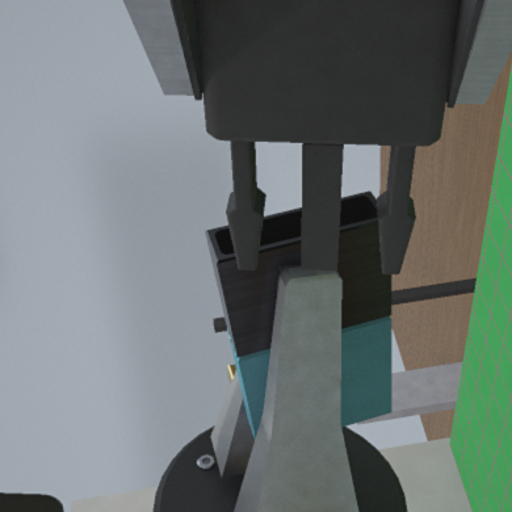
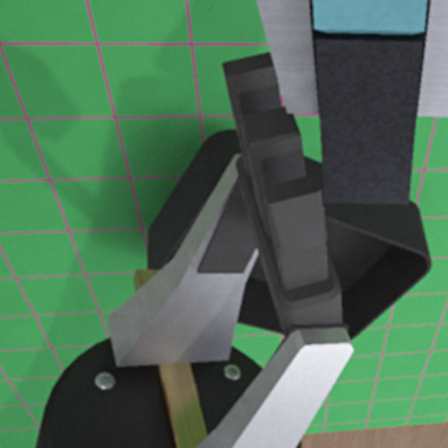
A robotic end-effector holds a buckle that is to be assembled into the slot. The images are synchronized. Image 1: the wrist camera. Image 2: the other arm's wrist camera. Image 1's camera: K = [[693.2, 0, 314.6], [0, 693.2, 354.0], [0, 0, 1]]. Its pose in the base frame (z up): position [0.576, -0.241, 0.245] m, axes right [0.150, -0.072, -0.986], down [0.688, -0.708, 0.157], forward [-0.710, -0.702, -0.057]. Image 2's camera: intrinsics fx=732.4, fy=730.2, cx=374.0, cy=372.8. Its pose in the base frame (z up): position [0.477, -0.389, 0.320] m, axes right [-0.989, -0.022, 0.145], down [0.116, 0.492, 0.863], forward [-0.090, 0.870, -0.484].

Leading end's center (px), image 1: (319, 259)
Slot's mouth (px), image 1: (297, 224)
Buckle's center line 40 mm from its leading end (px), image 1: (327, 14)
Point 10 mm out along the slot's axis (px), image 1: (291, 177)
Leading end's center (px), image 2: (269, 123)
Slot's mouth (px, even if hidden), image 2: (368, 116)
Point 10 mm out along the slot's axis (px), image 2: (367, 168)
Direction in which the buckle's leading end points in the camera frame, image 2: [0.01, -0.40, -0.91]
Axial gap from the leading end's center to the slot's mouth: 1.7 mm
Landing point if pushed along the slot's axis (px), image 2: (268, 114)
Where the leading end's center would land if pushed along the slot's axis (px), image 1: (320, 266)
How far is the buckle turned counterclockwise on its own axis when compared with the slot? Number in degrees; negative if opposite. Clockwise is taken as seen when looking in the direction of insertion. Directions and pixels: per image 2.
-19
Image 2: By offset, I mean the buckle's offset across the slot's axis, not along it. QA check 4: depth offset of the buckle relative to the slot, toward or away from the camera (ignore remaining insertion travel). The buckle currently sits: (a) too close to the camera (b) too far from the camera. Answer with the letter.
b
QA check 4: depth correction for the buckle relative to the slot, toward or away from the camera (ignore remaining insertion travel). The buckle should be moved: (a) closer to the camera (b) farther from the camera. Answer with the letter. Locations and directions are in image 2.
a
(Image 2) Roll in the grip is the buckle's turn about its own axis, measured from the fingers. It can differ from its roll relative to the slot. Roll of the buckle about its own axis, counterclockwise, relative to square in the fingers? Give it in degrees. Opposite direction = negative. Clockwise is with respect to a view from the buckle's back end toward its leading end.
0
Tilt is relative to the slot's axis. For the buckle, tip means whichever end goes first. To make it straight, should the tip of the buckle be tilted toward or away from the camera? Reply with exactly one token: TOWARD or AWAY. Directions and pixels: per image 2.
AWAY
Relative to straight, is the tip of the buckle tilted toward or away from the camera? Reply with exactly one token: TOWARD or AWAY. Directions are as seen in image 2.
TOWARD
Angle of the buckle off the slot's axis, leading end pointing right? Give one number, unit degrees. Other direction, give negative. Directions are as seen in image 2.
-1
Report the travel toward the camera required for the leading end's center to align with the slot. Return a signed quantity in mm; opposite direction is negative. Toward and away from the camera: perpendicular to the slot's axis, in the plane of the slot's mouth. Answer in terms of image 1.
-13.9
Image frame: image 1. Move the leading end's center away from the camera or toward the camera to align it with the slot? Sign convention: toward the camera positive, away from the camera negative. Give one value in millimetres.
-13.9
